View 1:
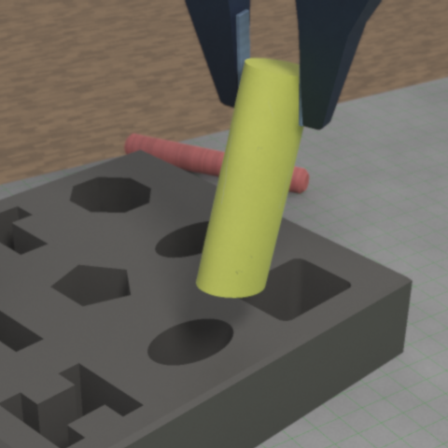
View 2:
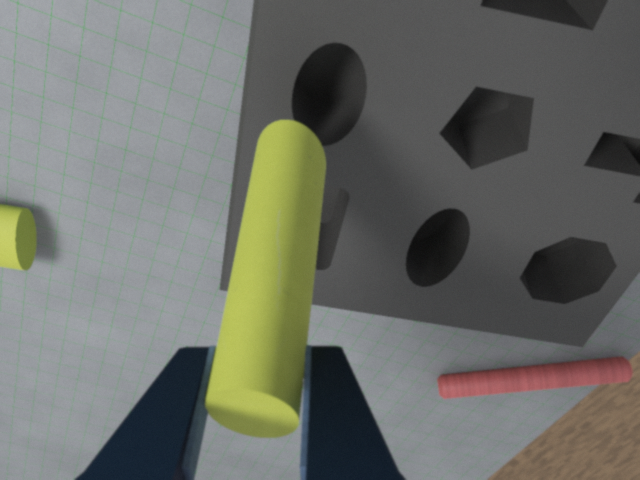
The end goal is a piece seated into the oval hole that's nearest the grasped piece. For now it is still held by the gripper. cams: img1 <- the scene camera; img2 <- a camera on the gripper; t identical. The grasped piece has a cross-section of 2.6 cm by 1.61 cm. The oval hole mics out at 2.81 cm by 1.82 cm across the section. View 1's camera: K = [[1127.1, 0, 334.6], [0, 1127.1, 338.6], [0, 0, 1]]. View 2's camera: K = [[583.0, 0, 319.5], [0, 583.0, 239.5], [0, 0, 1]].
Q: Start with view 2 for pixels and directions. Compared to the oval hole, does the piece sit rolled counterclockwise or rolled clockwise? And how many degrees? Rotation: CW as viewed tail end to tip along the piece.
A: counterclockwise, 13°

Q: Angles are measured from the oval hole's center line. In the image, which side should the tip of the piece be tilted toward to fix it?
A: Left

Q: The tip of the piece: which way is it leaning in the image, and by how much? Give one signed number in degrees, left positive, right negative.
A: -2°

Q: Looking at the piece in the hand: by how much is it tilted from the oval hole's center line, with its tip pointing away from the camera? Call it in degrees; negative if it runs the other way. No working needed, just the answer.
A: -16

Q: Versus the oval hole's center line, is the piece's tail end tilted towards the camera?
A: no

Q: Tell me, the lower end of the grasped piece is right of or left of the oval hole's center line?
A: left

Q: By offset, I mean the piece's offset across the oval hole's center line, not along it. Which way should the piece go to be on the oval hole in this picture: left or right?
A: right

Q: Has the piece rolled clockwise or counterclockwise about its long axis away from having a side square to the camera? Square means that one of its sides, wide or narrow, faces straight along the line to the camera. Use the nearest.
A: counterclockwise

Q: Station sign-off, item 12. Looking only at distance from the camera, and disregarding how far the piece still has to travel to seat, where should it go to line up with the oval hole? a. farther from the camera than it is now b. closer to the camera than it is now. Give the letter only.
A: b

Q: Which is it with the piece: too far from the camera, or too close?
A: Too far from the camera, 7.7 mm.
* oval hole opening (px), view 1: (191, 341)
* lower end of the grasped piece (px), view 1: (231, 283)
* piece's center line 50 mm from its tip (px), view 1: (273, 104)
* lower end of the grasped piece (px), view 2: (291, 161)
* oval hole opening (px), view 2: (328, 97)
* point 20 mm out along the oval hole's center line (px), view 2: (326, 138)
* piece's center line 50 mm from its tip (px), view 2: (260, 364)
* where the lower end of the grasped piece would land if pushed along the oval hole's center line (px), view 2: (296, 122)
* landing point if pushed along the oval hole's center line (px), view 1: (229, 339)
